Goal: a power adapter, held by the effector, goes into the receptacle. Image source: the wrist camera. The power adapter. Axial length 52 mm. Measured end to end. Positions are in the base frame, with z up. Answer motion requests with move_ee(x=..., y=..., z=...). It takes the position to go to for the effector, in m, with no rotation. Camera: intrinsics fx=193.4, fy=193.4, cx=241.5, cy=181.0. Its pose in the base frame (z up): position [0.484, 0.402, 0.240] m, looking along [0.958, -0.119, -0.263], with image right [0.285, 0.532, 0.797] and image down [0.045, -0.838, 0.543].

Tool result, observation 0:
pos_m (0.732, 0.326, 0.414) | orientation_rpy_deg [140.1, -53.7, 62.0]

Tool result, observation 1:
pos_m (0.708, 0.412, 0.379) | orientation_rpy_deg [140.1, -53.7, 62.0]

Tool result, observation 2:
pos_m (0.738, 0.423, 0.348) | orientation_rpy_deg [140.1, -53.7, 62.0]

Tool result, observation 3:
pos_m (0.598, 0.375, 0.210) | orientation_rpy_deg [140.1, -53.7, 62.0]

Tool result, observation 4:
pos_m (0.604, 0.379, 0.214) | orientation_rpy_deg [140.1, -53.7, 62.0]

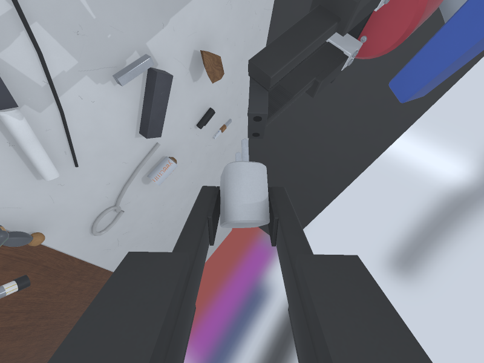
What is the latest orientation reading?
[140.1, -53.7, 62.0]
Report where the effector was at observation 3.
(0.598, 0.375, 0.210)
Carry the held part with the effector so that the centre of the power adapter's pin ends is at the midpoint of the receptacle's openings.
move_ee(x=0.601, y=0.395, z=0.217)
